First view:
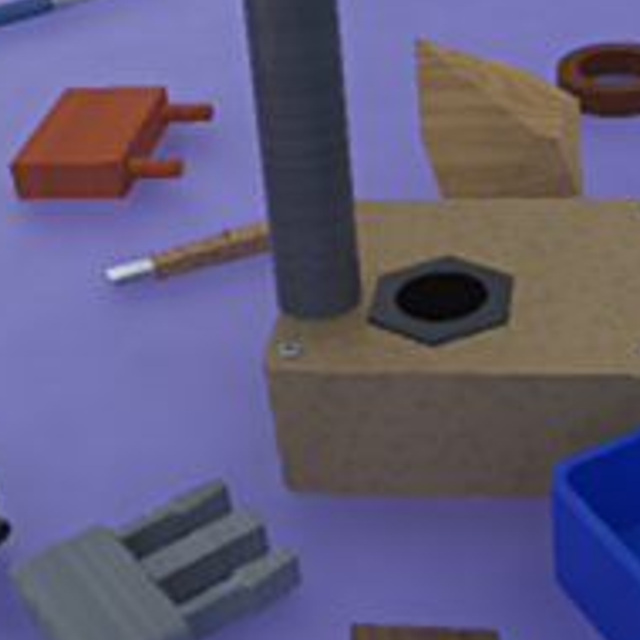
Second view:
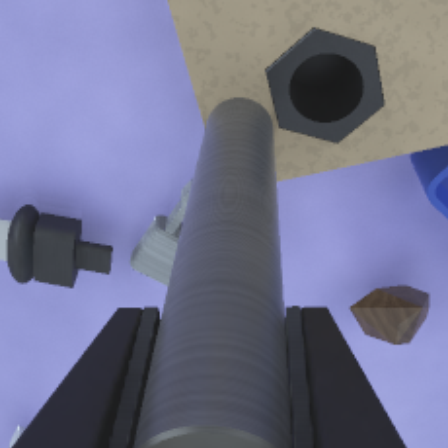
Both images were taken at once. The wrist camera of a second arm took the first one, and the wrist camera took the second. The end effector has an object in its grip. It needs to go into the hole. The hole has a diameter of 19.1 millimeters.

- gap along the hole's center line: 2 mm
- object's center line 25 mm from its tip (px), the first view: [308, 185]
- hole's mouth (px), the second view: [326, 88]
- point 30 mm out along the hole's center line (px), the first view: [430, 165]

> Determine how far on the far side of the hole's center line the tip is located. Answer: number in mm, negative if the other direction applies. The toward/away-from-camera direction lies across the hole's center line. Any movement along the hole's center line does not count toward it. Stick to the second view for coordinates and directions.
7
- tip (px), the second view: [239, 129]
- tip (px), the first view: [319, 300]
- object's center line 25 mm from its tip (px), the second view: [236, 166]

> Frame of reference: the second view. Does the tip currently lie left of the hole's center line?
yes

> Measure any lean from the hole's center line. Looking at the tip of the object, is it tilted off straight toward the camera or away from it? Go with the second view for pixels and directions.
Away

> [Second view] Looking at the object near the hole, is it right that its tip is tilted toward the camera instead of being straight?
No
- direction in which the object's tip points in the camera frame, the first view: [0.05, 0.90, 0.44]
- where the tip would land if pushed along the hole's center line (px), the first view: [321, 309]
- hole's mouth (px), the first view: [441, 296]
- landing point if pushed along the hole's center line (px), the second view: [239, 126]

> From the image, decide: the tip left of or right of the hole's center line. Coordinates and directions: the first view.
left

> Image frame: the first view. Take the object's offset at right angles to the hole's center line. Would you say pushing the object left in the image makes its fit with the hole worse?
Yes
